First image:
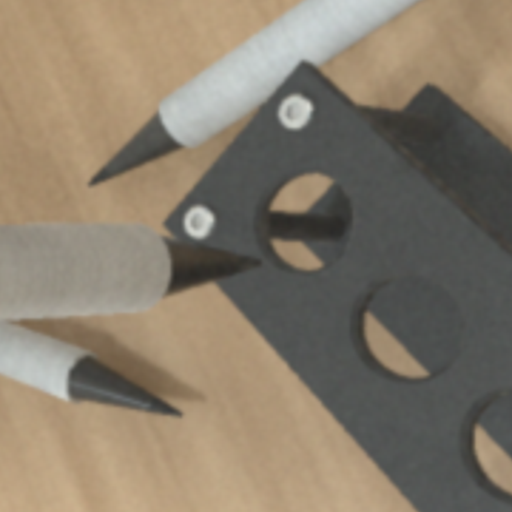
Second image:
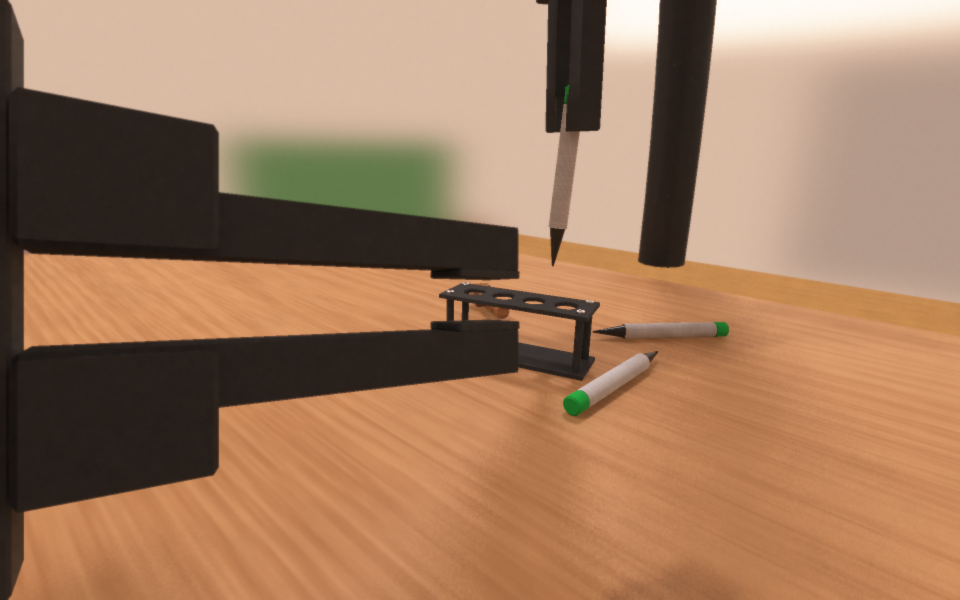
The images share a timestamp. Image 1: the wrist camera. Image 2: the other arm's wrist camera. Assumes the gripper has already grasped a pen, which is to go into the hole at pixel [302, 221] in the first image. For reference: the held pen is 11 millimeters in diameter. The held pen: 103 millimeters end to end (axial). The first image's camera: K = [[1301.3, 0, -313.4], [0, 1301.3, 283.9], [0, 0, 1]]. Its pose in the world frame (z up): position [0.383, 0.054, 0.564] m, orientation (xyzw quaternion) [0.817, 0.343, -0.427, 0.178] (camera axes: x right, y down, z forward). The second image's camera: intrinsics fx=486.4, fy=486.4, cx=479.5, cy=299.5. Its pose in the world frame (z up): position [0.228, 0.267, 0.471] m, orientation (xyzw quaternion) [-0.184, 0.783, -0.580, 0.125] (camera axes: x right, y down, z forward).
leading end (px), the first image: [258, 262]
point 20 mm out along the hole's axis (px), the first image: [223, 217]
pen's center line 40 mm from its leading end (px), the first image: [34, 271]
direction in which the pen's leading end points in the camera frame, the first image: [0.87, -0.03, 0.49]
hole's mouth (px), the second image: [566, 305]
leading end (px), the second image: [552, 266]
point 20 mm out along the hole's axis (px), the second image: [568, 273]
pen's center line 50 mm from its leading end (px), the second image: [563, 182]
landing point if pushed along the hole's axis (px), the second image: [550, 303]
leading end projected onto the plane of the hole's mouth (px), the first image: [353, 264]
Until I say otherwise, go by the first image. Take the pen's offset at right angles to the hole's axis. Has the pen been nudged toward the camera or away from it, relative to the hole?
Toward it
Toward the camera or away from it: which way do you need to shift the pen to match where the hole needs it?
Away
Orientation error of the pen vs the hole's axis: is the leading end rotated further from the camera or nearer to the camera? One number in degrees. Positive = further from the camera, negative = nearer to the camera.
-5
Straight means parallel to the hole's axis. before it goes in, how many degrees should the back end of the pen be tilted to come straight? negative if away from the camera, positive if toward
+5°
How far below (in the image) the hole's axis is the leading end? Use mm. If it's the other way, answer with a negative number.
6
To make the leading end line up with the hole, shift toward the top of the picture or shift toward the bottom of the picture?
up
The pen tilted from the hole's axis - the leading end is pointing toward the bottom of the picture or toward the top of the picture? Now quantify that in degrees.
up, 2 deg
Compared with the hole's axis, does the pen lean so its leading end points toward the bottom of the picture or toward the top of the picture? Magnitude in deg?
up, 2 deg
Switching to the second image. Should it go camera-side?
Yes.
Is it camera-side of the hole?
No.
